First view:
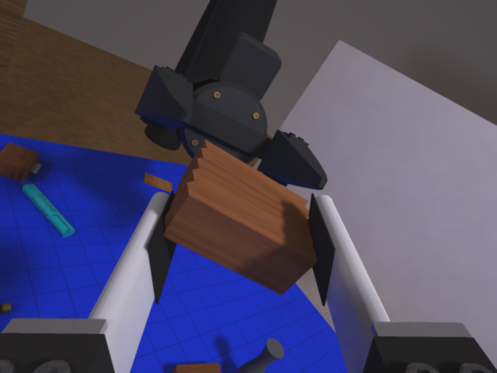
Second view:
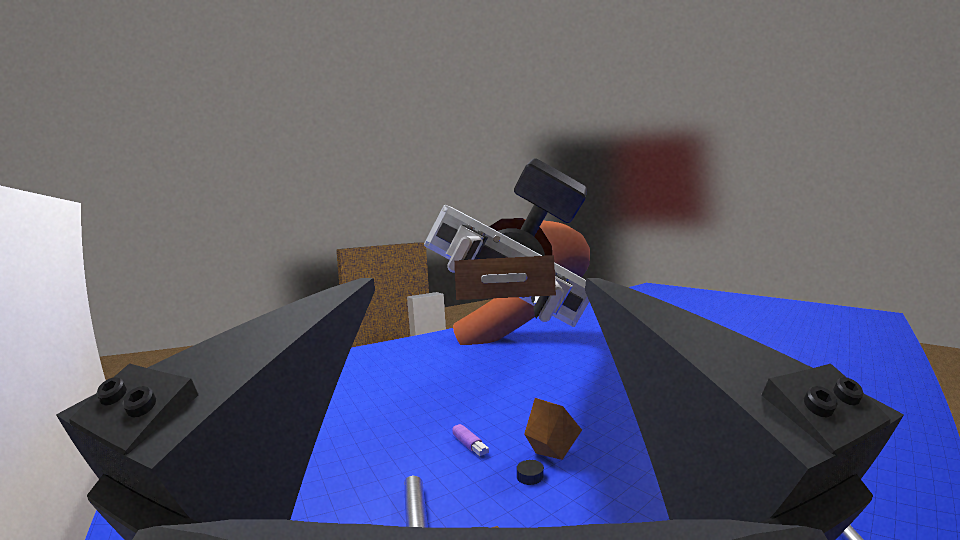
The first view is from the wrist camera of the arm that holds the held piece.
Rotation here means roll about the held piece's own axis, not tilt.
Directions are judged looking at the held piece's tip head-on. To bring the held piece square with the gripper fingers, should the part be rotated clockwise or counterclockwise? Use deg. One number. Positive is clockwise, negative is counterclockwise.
32
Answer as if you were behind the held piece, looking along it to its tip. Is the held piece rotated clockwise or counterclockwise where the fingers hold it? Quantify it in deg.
clockwise, 32°
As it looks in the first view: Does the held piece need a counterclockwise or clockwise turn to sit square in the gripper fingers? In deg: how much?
counterclockwise, 32°
